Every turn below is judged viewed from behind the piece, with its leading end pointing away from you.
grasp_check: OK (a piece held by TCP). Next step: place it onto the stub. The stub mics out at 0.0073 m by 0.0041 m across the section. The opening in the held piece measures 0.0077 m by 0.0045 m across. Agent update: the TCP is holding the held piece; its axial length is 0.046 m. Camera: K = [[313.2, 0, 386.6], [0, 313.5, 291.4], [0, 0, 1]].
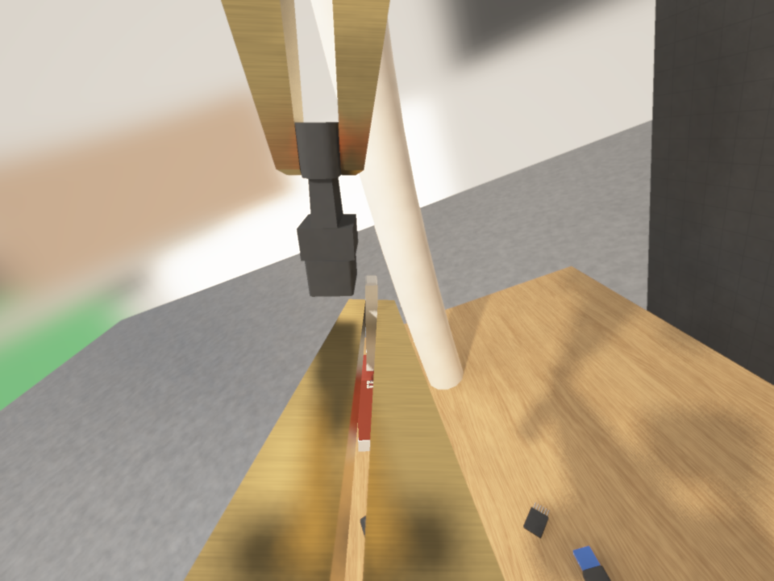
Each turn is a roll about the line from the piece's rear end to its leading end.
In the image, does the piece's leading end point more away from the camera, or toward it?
away

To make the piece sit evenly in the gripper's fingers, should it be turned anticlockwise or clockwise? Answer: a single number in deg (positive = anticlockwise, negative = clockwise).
3
